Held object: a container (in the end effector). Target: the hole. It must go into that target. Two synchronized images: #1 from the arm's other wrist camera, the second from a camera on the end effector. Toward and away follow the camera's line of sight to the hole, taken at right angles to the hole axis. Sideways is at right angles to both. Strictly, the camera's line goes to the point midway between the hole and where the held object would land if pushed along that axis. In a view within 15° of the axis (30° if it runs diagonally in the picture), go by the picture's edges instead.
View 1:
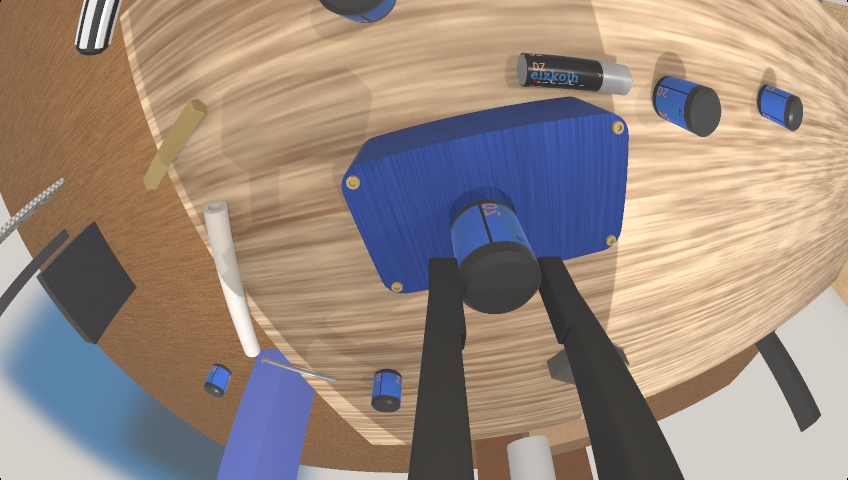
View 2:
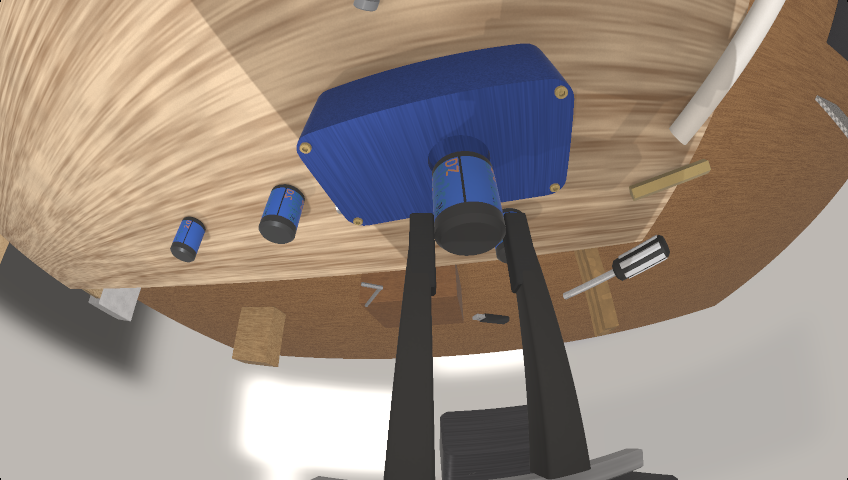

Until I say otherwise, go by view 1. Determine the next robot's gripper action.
It's lined up and straight, so guide it straight in.
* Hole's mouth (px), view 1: (482, 217)
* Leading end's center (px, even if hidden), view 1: (483, 226)
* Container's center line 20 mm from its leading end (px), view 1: (494, 262)
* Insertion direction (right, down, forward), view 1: [0.00, -0.57, 0.82]
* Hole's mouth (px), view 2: (459, 160)
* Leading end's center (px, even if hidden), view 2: (462, 170)
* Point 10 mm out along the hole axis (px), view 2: (461, 177)
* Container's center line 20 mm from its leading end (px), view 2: (467, 211)
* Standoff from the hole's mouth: 6 mm
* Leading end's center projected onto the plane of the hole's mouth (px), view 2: (460, 160)
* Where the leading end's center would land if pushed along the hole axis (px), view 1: (481, 217)
